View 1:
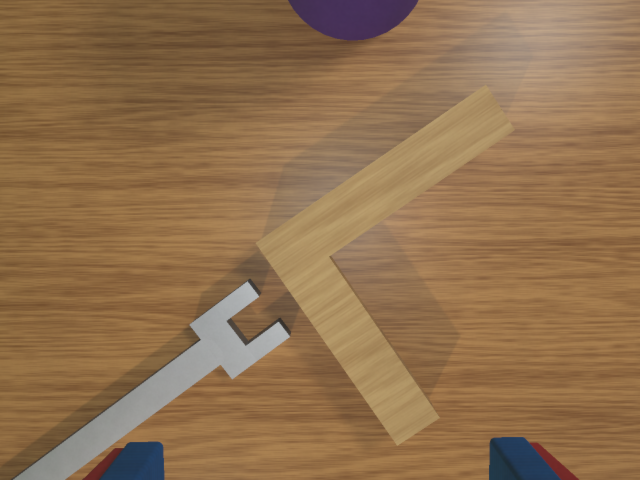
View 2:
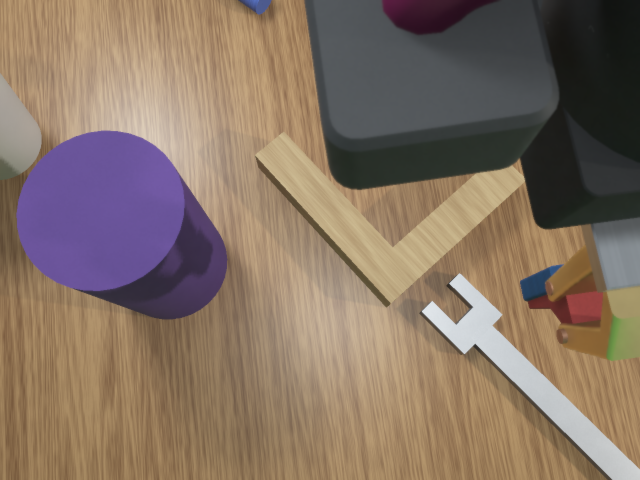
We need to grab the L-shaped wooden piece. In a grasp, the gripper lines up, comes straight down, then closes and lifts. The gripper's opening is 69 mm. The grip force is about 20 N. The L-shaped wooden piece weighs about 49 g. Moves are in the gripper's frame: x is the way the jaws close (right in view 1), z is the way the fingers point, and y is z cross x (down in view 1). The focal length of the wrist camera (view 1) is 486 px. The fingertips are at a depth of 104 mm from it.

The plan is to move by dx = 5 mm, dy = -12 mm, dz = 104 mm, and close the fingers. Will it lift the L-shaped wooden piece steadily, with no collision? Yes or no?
Yes

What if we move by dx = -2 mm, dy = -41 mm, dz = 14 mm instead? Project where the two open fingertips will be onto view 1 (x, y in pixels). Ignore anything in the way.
(171, 274) and (463, 270)

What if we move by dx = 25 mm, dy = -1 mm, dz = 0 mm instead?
(282, 469) and (606, 465)

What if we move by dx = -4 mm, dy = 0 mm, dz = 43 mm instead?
(195, 394) and (425, 391)

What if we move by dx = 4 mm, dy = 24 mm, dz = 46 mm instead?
(228, 462) and (448, 459)
